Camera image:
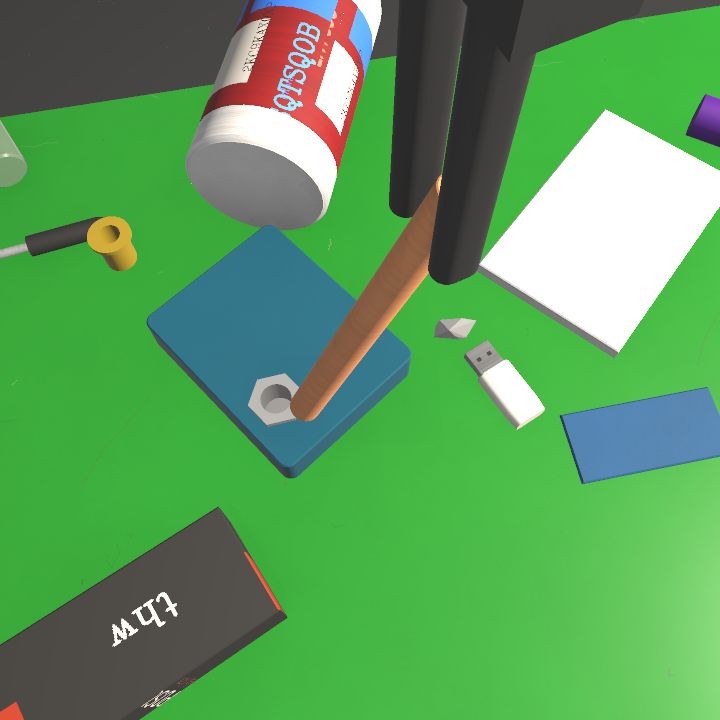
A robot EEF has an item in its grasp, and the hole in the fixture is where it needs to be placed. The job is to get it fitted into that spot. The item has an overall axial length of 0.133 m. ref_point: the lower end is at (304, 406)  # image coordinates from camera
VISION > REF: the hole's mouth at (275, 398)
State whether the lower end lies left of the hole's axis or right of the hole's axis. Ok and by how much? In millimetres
right, 10.0 mm
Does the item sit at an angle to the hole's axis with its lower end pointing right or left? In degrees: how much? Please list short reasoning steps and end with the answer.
Lower end at (304, 406)
50 mm back along its center line: (346, 349)
If it were straight, that would be at (293, 351)
The difference has a component of 52.0 px right
At about 3.12 px/mm, that's 52.0 / 3.12 = 16.7 mm
Its rear end leans asin(16.7 / 50) = 20° that way, so its lower end points left
Final answer: left, 20 degrees
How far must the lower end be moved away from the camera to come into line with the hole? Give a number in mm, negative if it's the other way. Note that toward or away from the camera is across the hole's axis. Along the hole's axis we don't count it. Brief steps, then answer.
Lower end at (304, 406), hole at (275, 398)
Gap along the axis ≈ 9.2 mm
Pushed straight in, it lands at (306, 415)
Its miss has a component of 23.4 px closer to the camera
Scale that way ≈ 2.38 px/mm
Offset = 23.4 / 2.38 = 9.8 mm
Final answer: 9.8
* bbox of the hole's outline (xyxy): [260, 384, 291, 413]
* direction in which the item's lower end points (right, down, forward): [-0.33, 0.42, 0.84]
